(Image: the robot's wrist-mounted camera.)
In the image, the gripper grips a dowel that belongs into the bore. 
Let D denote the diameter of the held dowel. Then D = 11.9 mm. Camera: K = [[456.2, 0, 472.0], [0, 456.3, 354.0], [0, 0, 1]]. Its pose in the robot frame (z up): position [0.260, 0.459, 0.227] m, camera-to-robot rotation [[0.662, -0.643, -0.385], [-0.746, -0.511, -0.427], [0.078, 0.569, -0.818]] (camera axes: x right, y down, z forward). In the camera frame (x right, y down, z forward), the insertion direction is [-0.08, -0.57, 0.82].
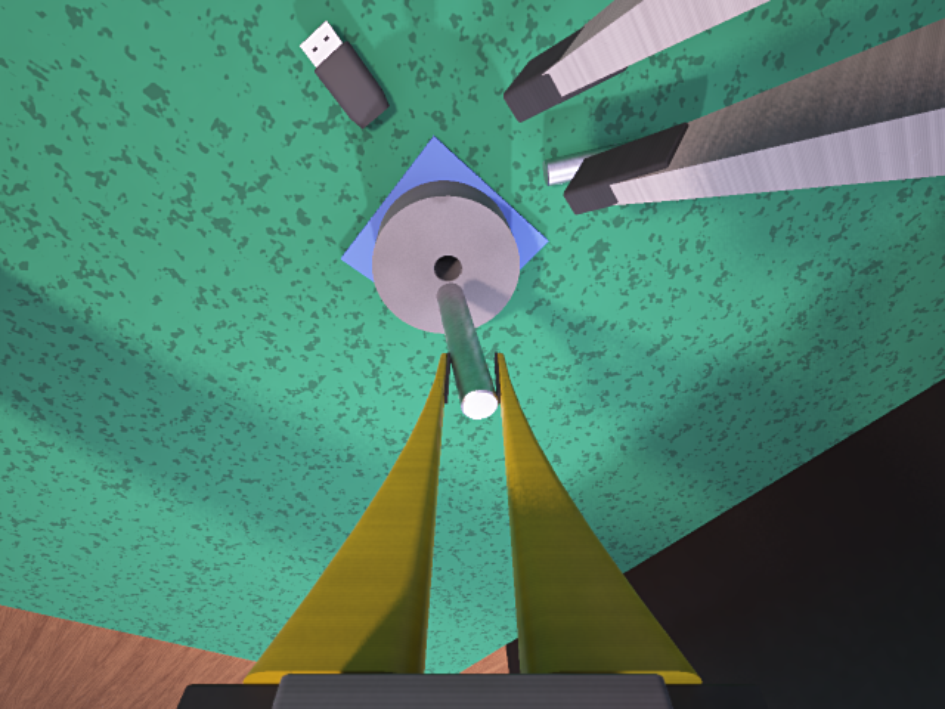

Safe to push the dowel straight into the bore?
Not yet. Tilt the dowel's tail end 5.3° left, pivoting on its tip. Shift the dowel 3.5 mm toward the camera. Then guide it straight in.
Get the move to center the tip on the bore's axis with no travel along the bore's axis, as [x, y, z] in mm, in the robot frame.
[2.6, 2.3, 0.0]
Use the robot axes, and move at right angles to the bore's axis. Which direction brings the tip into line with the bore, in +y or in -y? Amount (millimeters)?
+y, 2.3 mm
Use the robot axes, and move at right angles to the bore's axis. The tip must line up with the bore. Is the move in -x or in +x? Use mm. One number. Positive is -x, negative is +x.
-2.6
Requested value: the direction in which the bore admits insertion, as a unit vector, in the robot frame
[0.00, 0.00, -1.00]
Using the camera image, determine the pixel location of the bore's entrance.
[448, 268]
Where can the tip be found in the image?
[449, 294]
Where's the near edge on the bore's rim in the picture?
[447, 255]
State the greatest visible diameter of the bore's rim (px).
28 px
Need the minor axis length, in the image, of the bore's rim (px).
25 px
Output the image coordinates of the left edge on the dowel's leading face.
[437, 296]
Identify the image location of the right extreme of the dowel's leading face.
[461, 293]
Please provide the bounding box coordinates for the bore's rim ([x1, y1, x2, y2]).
[434, 255, 461, 281]
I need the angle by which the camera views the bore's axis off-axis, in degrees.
24.2°
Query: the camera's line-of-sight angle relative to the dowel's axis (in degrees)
29.4°
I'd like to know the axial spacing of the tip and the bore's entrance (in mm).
19.4 mm
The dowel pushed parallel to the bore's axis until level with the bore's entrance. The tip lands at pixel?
[448, 275]
